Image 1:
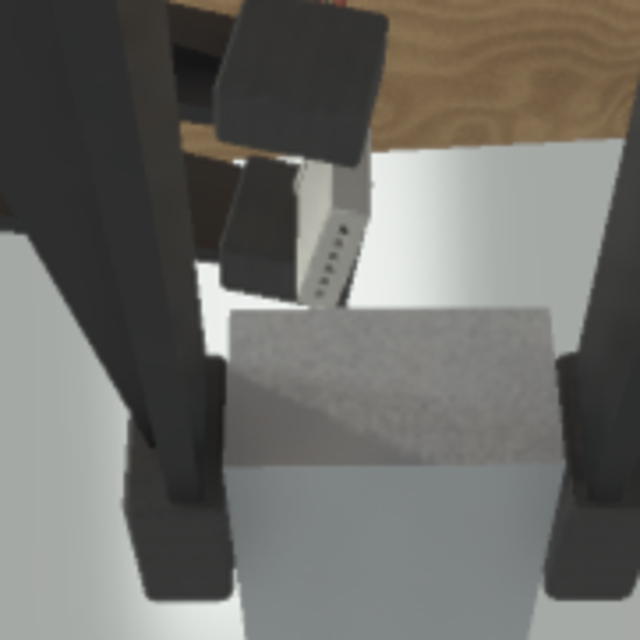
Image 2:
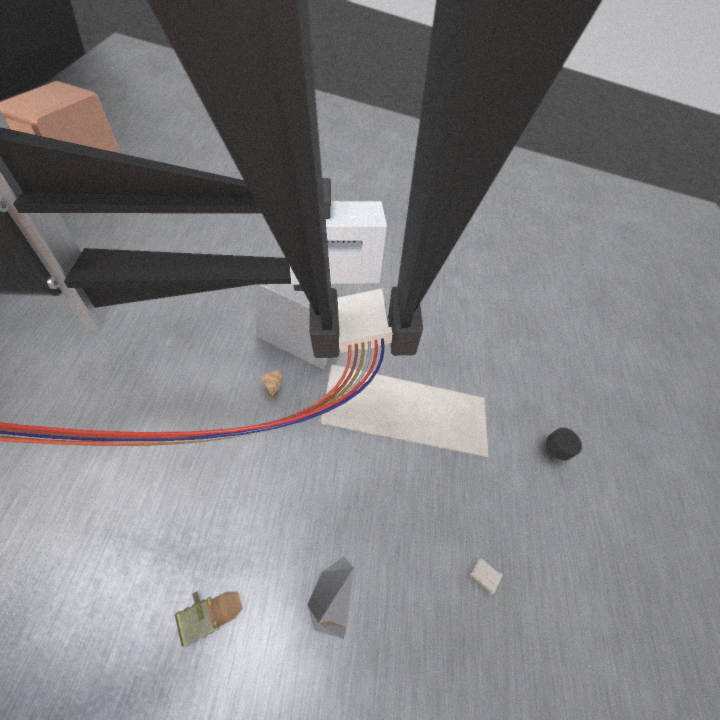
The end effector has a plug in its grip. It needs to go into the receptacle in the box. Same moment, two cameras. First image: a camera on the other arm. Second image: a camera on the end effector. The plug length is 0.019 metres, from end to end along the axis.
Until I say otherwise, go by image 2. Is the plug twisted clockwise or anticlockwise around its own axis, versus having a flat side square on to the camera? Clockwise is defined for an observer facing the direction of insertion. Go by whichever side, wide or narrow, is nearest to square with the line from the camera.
anticlockwise

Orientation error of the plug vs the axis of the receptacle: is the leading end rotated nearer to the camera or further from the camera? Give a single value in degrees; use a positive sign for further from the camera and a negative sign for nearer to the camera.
-1

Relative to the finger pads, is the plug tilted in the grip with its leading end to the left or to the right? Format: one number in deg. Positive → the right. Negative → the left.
-2

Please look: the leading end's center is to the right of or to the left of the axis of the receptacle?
right

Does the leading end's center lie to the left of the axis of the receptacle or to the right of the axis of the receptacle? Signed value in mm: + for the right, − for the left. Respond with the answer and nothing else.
5

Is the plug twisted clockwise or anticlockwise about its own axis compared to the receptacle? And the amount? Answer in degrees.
anticlockwise, 15°

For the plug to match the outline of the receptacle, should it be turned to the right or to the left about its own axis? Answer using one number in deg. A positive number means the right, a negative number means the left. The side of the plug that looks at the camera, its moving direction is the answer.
15

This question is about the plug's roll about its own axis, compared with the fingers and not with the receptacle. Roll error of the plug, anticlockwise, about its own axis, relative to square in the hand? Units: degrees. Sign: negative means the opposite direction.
12
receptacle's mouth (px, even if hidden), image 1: (334, 446)
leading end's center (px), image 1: (332, 262)
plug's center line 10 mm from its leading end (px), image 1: (332, 193)
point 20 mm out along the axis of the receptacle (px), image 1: (333, 285)
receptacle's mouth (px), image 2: (341, 246)
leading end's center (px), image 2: (360, 297)
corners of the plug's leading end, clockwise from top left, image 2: (336, 297), (382, 287), (384, 297), (340, 306)
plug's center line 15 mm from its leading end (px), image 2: (364, 331)
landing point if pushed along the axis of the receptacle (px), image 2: (353, 245)
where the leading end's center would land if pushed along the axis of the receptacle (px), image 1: (333, 474)
